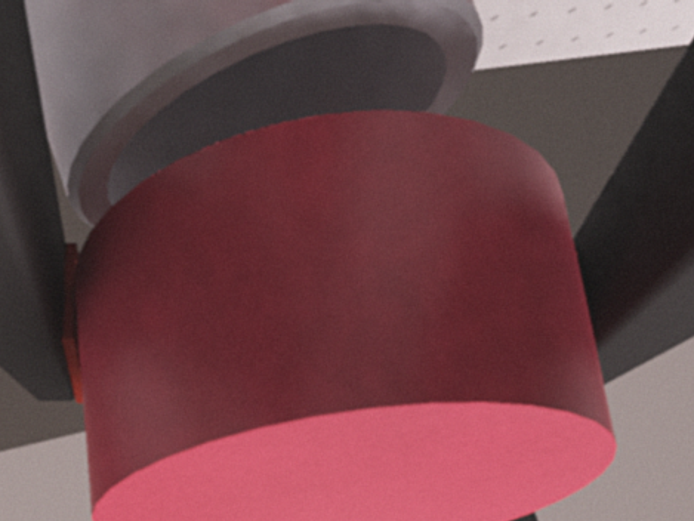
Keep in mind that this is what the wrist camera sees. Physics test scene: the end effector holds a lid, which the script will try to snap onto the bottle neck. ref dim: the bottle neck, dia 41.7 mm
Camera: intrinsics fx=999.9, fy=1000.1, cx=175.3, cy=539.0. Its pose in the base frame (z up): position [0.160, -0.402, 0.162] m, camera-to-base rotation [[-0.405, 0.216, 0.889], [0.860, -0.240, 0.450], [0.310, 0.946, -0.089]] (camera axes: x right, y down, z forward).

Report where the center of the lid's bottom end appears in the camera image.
[312, 267]

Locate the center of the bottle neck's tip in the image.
[274, 142]

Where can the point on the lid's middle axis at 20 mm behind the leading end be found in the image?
[339, 460]

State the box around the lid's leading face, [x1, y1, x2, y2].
[74, 108, 560, 367]

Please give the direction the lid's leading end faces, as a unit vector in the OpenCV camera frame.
[-0.09, -0.96, 0.25]

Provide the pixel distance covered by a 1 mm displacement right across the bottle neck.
10.5

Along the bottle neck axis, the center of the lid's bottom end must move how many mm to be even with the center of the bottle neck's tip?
12.5 mm

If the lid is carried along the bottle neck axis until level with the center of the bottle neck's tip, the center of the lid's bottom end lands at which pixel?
[271, 150]

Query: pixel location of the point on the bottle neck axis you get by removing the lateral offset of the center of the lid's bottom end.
[316, 260]

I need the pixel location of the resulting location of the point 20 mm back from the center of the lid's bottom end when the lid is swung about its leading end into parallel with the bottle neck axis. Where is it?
[379, 459]

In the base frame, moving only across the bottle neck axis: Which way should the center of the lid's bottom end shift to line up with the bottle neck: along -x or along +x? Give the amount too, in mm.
-x, 1.6 mm

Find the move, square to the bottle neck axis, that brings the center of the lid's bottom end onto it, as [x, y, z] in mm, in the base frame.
[-1.6, -0.6, 0.0]

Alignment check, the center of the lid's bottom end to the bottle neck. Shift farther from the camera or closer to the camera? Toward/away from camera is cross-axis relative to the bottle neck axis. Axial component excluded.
closer

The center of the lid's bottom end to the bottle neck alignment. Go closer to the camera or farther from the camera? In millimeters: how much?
closer, 1.6 mm

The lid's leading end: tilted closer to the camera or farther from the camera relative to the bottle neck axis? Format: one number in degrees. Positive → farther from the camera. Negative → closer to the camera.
12

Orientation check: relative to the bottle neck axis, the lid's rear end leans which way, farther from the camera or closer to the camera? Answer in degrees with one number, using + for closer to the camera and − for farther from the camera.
12

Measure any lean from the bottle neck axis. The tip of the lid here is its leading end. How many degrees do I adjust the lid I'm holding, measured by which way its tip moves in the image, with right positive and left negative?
-10°

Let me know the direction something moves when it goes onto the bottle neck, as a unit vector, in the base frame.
[0.00, 0.00, -1.00]
